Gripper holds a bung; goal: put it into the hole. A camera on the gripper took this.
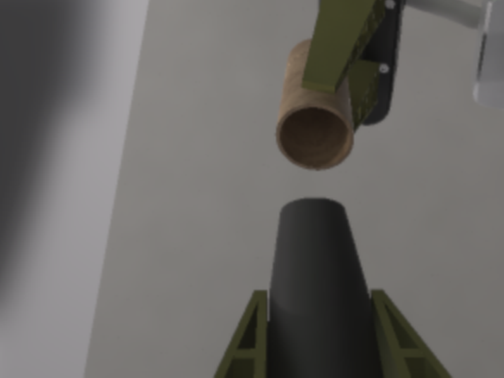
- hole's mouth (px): [314, 137]
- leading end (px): [312, 212]
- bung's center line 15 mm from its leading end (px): [317, 284]
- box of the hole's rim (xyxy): [279, 107, 349, 167]
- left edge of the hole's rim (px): [279, 135]
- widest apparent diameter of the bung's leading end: 65 px
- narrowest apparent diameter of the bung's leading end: 29 px
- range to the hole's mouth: 14.7 cm
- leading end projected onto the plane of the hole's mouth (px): [314, 137]

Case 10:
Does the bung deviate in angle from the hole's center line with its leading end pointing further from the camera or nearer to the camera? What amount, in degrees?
nearer, 22°

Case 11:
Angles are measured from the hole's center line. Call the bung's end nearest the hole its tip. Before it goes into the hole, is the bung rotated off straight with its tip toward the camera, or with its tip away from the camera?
It's rotated with its tip toward the camera.

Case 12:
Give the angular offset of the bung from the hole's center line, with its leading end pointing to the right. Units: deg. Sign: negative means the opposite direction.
-6

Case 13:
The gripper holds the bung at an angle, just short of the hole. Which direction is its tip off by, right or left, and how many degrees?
Left, 6 degrees
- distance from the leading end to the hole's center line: 0.1 mm
